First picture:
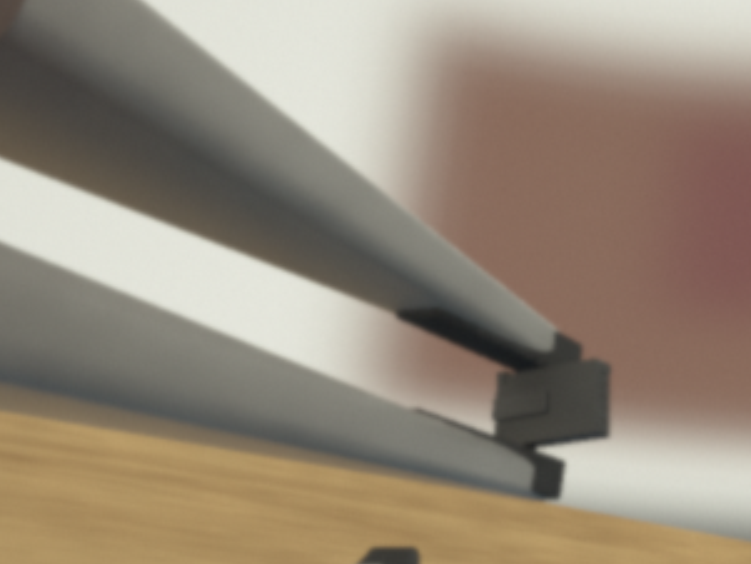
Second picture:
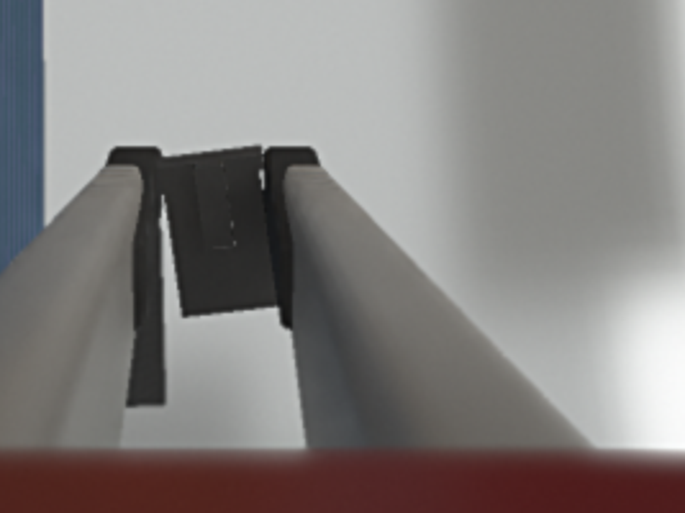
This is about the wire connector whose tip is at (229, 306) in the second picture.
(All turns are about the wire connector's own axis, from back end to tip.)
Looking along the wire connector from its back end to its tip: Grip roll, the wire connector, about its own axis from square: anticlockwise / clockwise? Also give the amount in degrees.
Clockwise, 2°

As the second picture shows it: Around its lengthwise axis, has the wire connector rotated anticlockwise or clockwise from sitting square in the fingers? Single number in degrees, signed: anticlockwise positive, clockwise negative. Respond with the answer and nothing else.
-2

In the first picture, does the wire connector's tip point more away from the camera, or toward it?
Toward
